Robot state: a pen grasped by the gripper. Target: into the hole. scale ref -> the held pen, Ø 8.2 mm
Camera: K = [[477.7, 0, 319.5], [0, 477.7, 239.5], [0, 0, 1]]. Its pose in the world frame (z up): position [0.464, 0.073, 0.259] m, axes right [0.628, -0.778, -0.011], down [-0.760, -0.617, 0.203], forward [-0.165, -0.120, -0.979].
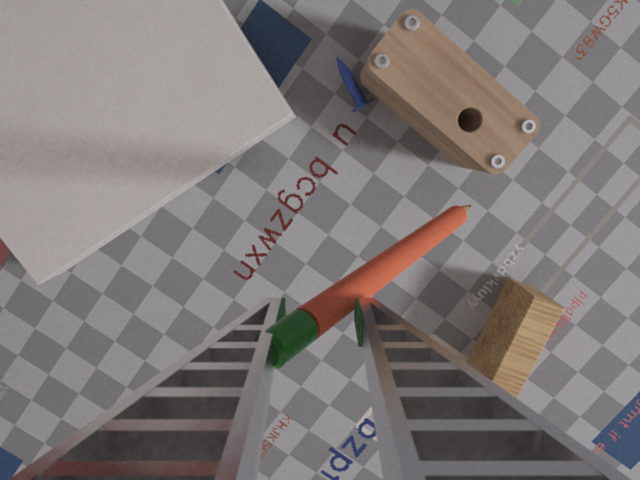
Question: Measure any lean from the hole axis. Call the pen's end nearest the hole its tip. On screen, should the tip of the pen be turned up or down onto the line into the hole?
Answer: down

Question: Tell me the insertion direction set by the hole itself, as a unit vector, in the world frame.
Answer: [0.00, 0.00, -1.00]

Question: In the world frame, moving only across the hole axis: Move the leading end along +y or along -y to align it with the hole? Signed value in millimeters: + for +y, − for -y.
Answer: 22.0

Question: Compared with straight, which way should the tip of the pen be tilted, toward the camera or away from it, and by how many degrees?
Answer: Toward the camera, 32°

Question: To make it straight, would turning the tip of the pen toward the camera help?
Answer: Yes

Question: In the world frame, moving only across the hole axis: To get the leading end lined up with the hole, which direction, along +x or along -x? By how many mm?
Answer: +x, 27.6 mm

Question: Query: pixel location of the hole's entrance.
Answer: (469, 119)

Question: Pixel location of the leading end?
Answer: (470, 205)

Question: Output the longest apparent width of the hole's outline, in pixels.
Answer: 25 px

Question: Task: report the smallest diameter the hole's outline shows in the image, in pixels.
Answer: 23 px

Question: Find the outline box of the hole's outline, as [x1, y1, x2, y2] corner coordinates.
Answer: [457, 107, 481, 131]

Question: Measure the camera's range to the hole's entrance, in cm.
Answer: 21.7 cm

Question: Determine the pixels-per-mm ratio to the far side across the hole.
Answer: 2.4

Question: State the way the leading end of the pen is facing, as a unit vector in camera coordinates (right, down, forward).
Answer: [0.56, -0.28, 0.78]

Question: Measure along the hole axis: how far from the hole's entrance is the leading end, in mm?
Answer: 9.0 mm

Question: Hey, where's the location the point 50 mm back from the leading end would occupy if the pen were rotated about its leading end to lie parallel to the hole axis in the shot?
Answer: (517, 226)

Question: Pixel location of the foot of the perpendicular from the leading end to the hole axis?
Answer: (476, 118)

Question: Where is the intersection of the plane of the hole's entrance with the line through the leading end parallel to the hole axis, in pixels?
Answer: (464, 203)
